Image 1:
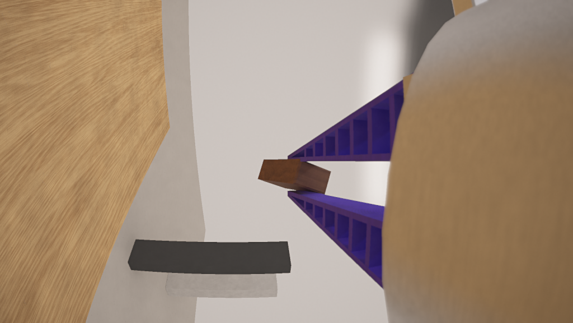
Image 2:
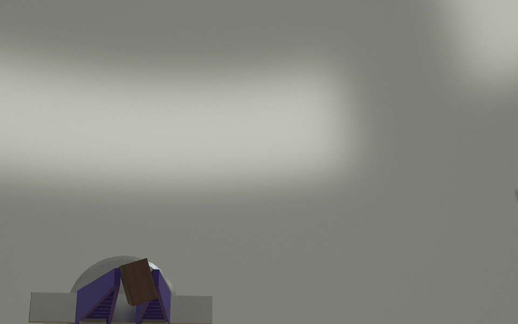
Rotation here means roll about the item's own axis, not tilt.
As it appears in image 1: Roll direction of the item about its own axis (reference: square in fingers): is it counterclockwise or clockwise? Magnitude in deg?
19 degrees clockwise
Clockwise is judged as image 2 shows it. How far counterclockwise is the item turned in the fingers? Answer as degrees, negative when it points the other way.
19
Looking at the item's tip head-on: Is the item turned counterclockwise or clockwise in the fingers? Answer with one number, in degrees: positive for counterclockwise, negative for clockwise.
19
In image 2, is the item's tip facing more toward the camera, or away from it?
toward
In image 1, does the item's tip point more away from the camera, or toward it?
away
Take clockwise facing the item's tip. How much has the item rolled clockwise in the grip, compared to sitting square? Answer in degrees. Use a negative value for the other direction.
-19
